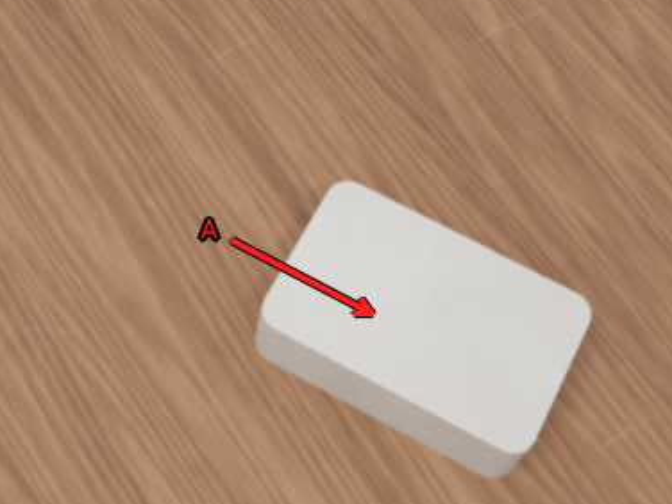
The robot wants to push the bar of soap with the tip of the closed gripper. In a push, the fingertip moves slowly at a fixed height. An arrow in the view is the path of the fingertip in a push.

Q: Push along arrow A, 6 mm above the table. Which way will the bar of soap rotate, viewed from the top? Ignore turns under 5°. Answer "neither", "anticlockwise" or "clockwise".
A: neither
